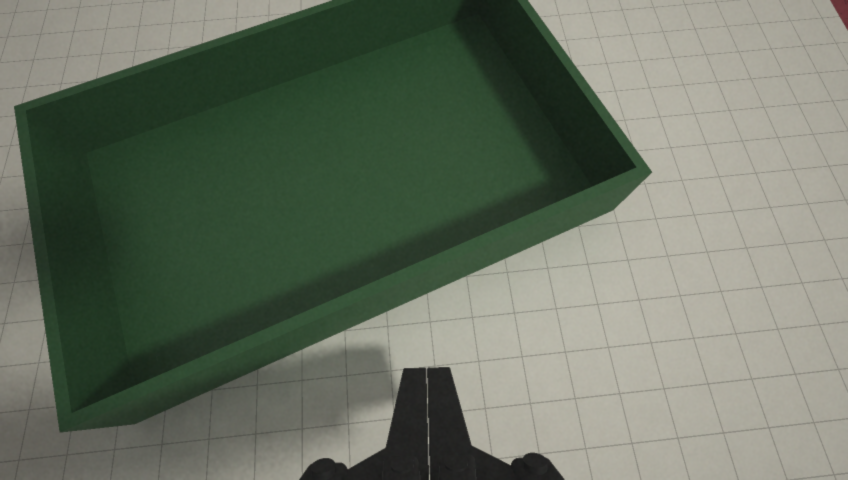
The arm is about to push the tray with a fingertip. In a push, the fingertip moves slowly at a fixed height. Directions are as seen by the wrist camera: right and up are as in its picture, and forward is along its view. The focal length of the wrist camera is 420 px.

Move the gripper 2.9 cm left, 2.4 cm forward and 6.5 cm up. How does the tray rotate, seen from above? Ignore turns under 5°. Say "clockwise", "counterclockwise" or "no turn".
no turn

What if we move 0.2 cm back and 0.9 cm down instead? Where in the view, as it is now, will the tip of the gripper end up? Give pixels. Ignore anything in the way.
[427, 429]

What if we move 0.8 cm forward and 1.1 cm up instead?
[427, 355]
